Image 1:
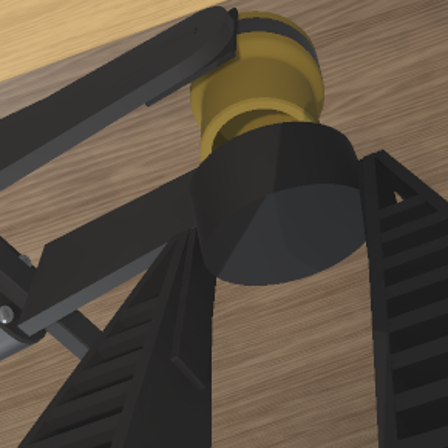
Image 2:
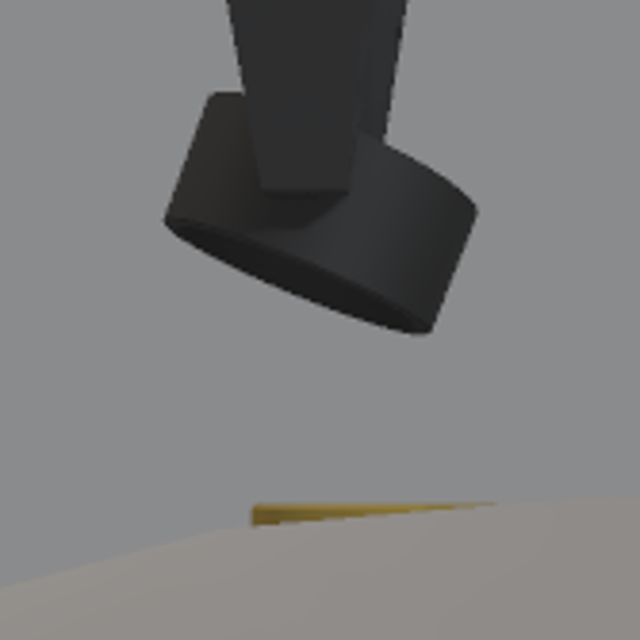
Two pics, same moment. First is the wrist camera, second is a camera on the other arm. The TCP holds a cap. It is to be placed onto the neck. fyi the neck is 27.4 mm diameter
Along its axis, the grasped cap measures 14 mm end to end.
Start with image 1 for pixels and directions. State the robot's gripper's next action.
Swing the cap's tail end 10 degrees to the left and 19 degrees toward the viewer, pivoting on its leading end. Shift the cap 1.7 mm to the left and 10.9 mm away from the viewer. Then slide it straight on.
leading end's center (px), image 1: [273, 176]
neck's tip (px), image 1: [262, 152]
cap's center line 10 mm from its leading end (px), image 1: [286, 221]
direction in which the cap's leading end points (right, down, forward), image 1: [-0.25, -0.74, 0.62]
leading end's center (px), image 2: [297, 280]
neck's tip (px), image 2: [378, 503]
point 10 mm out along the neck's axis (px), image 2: [378, 409]
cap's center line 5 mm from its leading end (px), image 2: [314, 236]
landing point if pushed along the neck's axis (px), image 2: [298, 503]
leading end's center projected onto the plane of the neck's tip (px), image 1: [266, 109]

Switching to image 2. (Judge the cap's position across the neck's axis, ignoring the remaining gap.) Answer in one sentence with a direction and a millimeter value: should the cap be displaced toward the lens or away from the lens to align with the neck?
It should be displaced 6.7 mm toward the lens.

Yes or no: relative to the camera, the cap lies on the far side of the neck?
Yes
